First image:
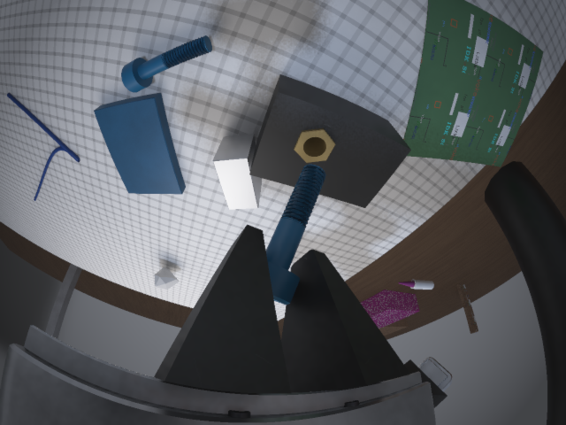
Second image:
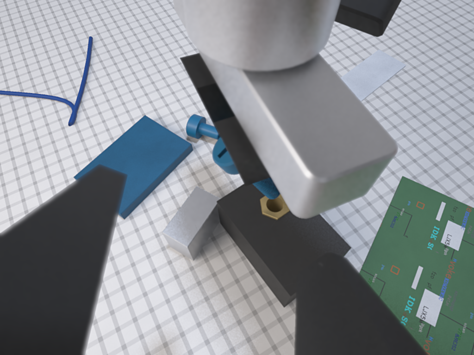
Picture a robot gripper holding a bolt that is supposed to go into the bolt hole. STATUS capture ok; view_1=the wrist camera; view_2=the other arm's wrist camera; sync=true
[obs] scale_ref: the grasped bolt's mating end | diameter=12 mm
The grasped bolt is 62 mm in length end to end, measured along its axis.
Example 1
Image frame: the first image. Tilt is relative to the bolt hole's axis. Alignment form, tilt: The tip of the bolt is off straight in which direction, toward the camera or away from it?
The tip is off straight by 12° toward the camera.

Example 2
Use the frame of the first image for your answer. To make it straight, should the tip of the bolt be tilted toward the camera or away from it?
The tip should be tilted 12° away from the camera.

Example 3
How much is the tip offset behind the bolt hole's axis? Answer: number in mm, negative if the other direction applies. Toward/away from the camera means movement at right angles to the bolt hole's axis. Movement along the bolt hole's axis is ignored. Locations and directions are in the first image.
1

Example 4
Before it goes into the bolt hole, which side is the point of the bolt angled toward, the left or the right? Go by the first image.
It's angled toward the right.
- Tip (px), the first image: (314, 171)
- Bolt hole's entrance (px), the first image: (314, 147)
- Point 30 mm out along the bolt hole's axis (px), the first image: (321, 181)
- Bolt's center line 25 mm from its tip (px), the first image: (296, 215)
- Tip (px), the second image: (273, 191)
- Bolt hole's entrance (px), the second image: (274, 204)
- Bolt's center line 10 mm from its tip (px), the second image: (267, 185)
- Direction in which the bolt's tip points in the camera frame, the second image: [0.49, 0.43, 0.76]
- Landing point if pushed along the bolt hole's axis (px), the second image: (271, 204)
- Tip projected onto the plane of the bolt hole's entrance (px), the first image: (311, 149)

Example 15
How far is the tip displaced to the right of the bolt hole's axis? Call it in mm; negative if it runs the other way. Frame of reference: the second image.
-2

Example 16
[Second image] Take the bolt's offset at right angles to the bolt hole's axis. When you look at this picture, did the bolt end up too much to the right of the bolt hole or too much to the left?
left
